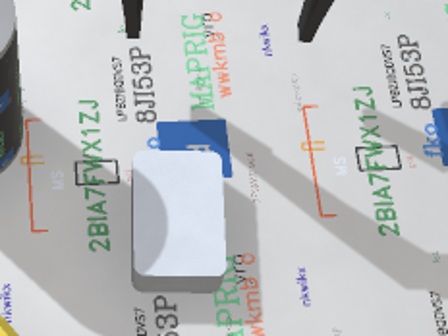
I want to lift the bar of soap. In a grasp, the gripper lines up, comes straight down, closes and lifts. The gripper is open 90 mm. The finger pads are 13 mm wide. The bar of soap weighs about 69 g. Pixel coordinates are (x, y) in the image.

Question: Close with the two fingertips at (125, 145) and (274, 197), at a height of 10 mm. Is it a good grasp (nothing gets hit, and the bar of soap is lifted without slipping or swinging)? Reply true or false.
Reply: false
